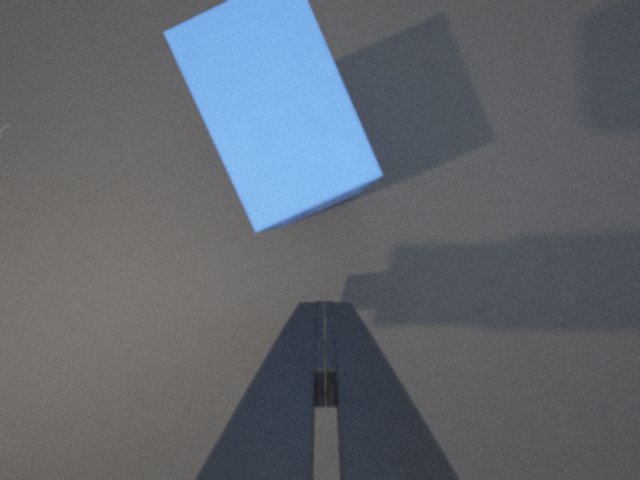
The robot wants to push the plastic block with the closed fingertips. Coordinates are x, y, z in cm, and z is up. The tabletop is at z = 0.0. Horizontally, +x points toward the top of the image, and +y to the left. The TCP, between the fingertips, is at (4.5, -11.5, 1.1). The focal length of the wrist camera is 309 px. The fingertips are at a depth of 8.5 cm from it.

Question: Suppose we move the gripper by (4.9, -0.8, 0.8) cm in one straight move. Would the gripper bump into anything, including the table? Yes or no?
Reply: Yes

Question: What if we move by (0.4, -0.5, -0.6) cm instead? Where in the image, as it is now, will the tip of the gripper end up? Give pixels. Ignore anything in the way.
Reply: (341, 296)

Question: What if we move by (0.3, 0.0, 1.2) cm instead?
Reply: (325, 318)
